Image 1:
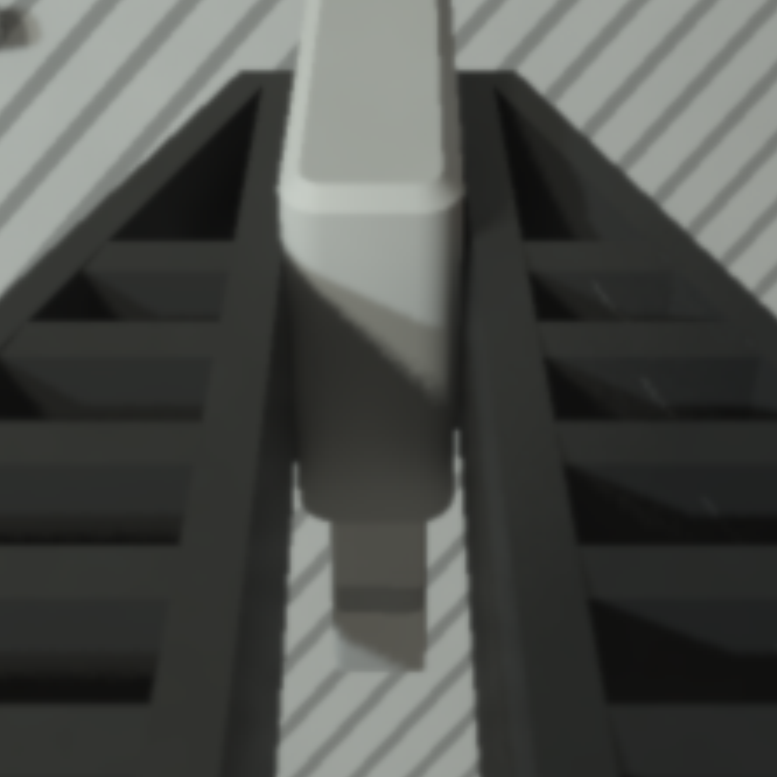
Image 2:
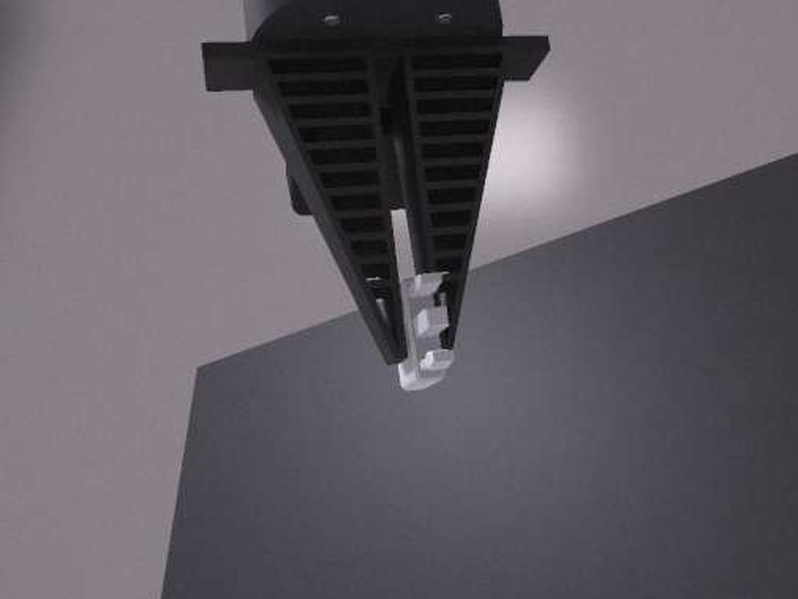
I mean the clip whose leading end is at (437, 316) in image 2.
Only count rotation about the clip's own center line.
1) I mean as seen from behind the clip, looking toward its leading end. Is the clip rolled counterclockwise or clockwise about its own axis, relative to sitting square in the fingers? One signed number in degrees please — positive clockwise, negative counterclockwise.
1
